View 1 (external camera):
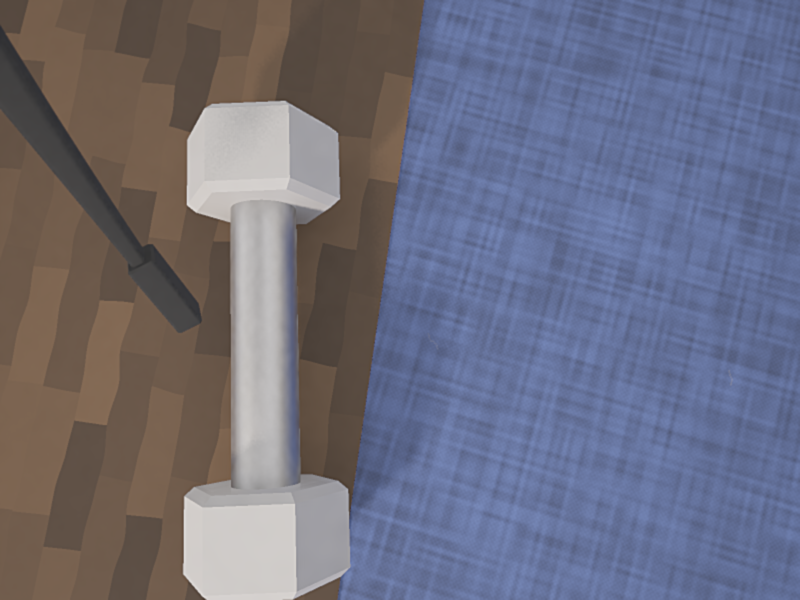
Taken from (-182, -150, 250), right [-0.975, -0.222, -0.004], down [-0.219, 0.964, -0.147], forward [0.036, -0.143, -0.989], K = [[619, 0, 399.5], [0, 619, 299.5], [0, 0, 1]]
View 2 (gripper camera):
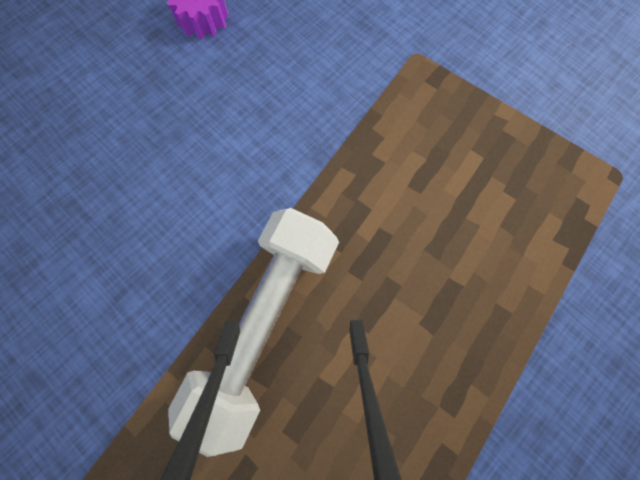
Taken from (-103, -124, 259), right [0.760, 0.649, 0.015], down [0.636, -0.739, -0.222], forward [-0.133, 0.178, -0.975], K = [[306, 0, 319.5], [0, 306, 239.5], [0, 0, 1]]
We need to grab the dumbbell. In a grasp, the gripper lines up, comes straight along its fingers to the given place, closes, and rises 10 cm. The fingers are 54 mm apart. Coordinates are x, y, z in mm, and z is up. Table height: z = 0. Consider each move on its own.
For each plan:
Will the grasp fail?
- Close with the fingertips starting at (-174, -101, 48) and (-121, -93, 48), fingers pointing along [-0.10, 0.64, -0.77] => Yes
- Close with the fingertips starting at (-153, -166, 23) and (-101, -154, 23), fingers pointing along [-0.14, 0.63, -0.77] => No
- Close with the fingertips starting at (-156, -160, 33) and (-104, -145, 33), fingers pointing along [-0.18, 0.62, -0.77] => Yes
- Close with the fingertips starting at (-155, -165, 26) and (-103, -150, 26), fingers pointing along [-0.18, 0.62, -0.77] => No
